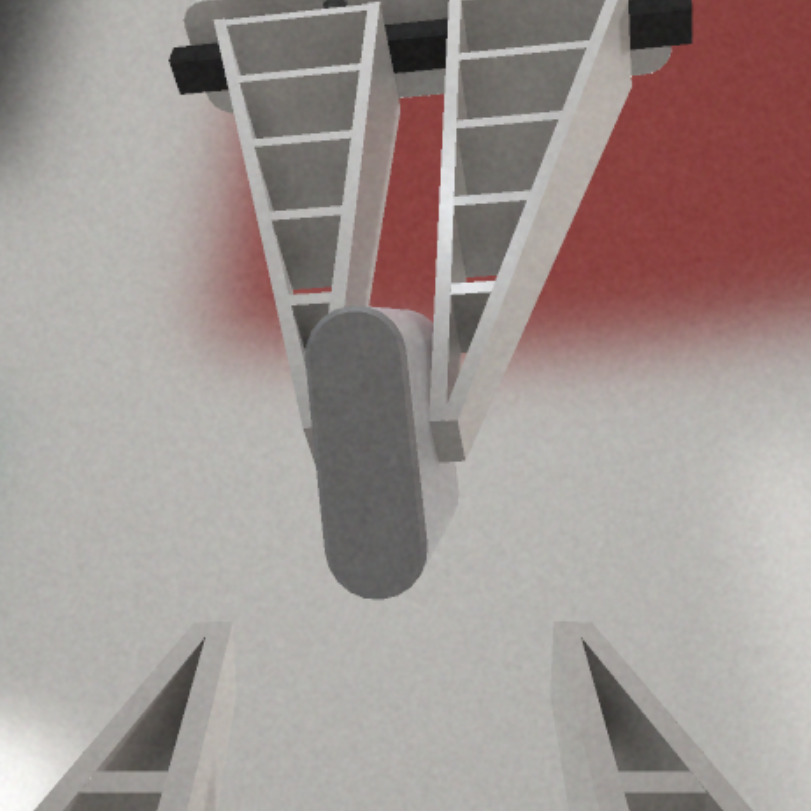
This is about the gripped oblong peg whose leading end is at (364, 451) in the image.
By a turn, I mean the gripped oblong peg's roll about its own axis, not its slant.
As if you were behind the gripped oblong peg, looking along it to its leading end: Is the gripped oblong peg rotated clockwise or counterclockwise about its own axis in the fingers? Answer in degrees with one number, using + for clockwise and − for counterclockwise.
3
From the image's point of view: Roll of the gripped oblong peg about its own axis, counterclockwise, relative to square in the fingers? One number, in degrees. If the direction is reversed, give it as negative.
3
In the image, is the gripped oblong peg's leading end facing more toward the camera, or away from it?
Toward
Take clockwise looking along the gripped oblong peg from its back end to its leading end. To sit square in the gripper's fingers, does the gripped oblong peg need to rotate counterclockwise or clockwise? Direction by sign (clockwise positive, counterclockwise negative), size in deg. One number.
-3
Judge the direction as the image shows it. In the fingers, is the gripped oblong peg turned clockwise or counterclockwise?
Counterclockwise
